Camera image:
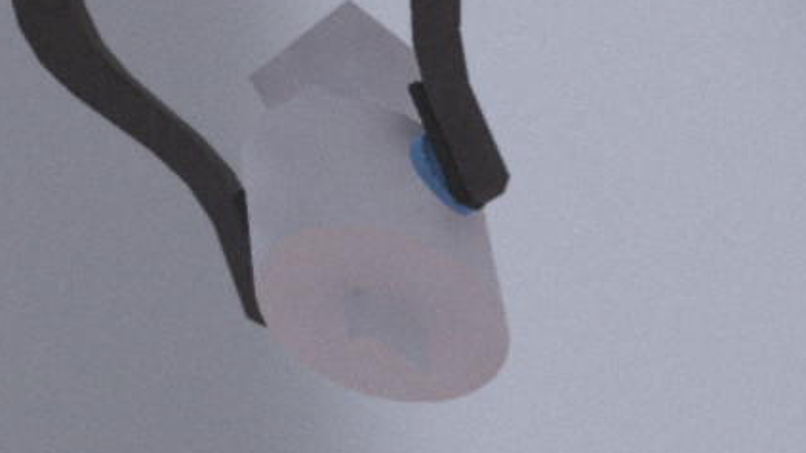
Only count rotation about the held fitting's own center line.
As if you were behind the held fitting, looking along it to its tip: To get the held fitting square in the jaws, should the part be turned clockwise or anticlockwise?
anticlockwise
